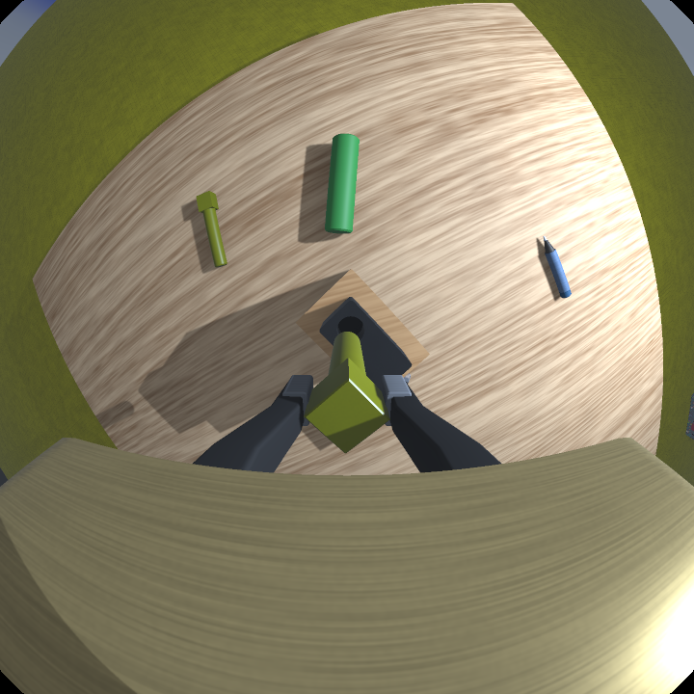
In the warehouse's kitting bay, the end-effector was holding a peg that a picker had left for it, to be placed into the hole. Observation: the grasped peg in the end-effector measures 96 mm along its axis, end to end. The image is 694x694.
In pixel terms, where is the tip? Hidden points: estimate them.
(347,344)

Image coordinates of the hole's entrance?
(350,330)

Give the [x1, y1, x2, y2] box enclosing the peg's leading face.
[335, 333, 358, 354]

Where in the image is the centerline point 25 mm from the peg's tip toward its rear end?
(347,355)

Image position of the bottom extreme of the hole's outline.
(350,343)

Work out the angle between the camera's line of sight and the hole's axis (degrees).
11

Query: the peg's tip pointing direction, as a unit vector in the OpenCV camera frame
[0.00, -0.25, 0.97]

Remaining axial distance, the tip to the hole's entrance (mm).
Unclear when looking along the axis: probably 9 to 30 mm. A look from the side would help.

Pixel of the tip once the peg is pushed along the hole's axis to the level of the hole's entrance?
(347,337)

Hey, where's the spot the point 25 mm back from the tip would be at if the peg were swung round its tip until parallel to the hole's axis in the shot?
(347,355)

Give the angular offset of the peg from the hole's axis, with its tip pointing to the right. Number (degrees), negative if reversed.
0

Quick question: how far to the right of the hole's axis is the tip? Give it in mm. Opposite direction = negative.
-2.5

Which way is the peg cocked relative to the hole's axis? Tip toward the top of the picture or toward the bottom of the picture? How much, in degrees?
0 degrees

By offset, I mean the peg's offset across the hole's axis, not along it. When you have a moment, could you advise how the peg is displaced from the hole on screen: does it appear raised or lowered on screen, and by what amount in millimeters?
Lowered, 5.0 mm

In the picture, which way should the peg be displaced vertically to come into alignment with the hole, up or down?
Up
